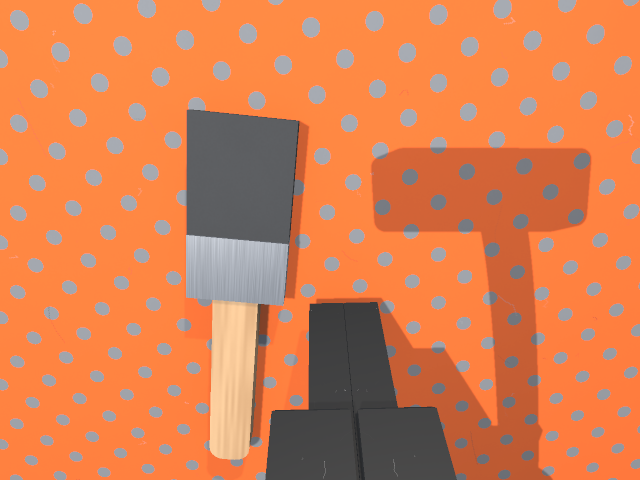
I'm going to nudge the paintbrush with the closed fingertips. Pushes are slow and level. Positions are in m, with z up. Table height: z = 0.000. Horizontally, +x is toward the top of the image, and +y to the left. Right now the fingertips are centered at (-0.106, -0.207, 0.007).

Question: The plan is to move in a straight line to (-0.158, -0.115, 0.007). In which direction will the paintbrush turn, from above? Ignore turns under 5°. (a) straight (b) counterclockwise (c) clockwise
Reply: c

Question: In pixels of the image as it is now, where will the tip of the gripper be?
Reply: (138, 414)

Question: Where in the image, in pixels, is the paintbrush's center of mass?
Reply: (238, 282)

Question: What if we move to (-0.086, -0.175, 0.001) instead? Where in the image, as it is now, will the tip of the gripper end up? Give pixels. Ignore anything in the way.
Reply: (265, 260)
